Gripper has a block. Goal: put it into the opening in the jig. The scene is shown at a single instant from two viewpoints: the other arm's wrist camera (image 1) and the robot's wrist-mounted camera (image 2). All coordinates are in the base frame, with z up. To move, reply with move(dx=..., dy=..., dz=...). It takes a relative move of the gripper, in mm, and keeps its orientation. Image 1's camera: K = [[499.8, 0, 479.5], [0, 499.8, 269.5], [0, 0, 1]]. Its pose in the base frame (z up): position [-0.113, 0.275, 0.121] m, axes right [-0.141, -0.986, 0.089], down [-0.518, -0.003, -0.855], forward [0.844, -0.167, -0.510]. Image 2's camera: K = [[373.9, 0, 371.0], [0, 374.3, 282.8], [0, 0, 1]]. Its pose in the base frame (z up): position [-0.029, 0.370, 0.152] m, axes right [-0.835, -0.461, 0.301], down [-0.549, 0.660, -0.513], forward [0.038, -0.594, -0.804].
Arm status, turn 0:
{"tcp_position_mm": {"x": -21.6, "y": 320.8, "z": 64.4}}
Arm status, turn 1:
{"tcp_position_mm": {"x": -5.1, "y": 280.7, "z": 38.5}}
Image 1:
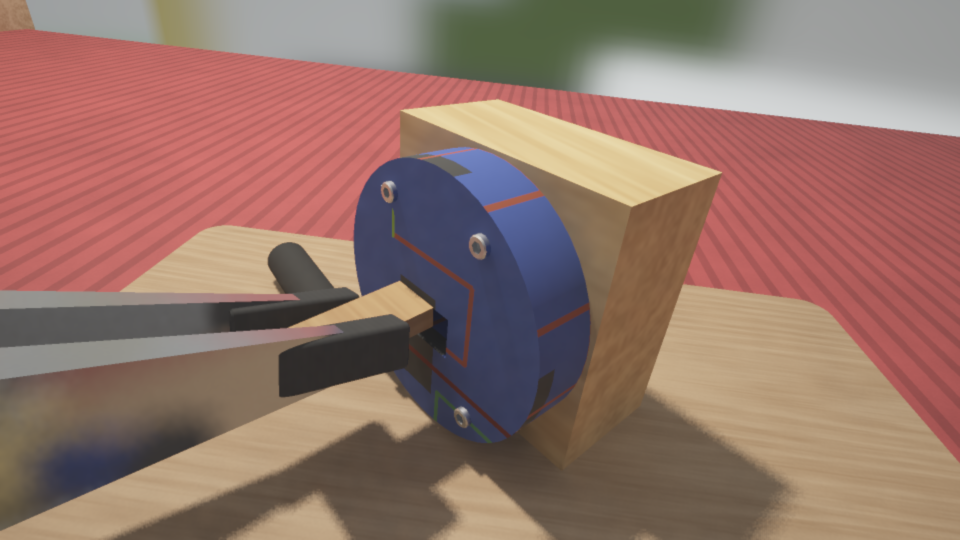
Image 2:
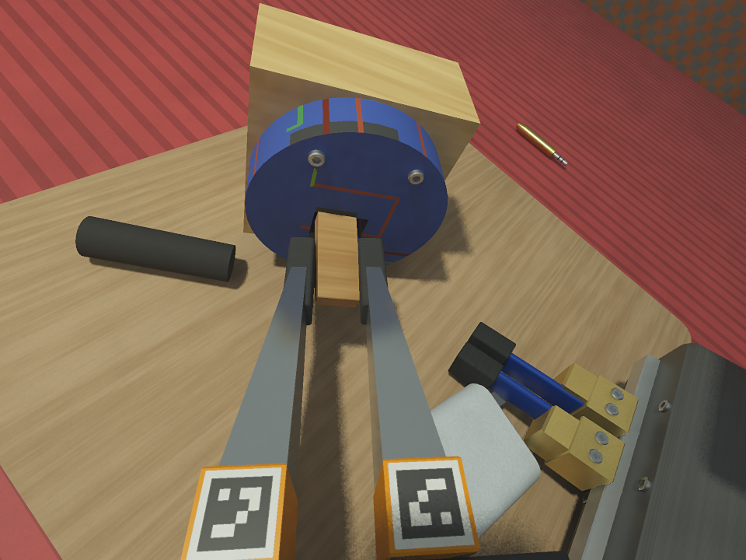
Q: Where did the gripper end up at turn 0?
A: {"x": -21.6, "y": 320.8, "z": 64.4}
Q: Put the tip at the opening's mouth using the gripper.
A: move(dx=-1.7, dy=-1.6, dz=-4.6)
